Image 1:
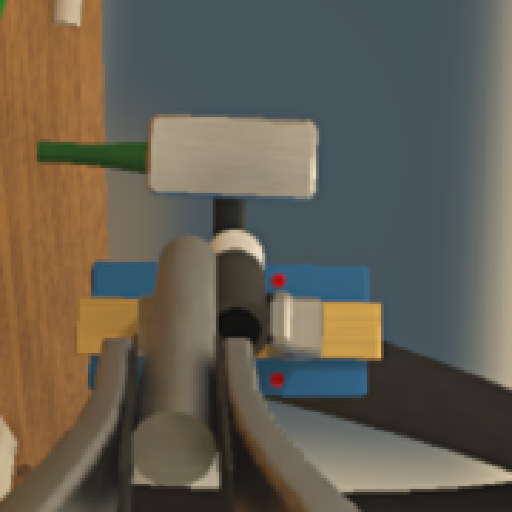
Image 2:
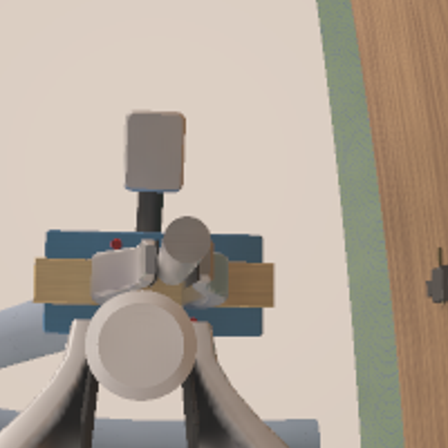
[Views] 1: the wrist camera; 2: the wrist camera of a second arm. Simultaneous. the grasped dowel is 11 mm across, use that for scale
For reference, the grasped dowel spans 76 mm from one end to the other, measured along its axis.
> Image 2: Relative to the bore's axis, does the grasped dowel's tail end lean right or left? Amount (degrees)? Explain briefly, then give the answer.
Leading end at (187, 239)
50 mm back along its center line: (176, 260)
If it were straight, that would be at (177, 264)
The difference has a component of 1.2 px left
At about 3.45 px/mm, that's 1.2 / 3.45 = 0.3 mm
Its tail end leans asin(0.3 / 50) = 0° that way
=> 0°

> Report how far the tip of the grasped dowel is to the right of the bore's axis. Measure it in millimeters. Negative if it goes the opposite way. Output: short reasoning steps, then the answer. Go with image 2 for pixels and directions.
Leading end at (187, 239), bore at (140, 349)
Gap along the axis ≈ 27.2 mm
Pushed straight in, it lands at (194, 220)
Its miss has a component of 54.2 px right
Scale that way ≈ 5.08 px/mm
Offset = 54.2 / 5.08 = 10.7 mm
=> 10.7

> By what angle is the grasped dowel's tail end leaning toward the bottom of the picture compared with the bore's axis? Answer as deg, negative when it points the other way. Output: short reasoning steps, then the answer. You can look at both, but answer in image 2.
Leading end at (187, 239)
50 mm back along its center line: (176, 260)
If it were straight, that would be at (177, 264)
The difference has a component of 3.9 px toward the top of the picture
At about 3.41 px/mm, that's 3.9 / 3.41 = 1.1 mm
Its tail end leans asin(1.1 / 50) = 1° that way, so its leading end points toward the bottom of the picture
=> -1

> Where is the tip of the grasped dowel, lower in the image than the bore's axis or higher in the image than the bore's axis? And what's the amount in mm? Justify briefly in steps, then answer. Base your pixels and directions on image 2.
Leading end at (187, 239), bore at (140, 349)
Gap along the axis ≈ 27.2 mm
Pushed straight in, it lands at (194, 220)
Its miss has a component of 129.7 px toward the top of the picture
Scale that way ≈ 5.02 px/mm
Offset = 129.7 / 5.02 = 25.8 mm
=> Higher, 25.8 mm

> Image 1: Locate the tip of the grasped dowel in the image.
(187, 262)

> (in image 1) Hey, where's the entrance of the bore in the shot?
(236, 330)

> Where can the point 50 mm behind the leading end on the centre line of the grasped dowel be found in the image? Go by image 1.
(179, 368)

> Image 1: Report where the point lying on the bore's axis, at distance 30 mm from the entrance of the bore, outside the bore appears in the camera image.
(237, 390)

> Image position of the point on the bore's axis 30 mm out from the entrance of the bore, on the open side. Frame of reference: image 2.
(140, 351)

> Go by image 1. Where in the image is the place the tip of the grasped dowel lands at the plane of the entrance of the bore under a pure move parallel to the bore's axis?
(191, 219)

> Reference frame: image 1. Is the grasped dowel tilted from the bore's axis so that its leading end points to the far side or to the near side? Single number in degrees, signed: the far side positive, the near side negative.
1

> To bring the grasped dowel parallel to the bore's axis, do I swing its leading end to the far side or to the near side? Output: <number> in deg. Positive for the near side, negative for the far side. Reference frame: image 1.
1
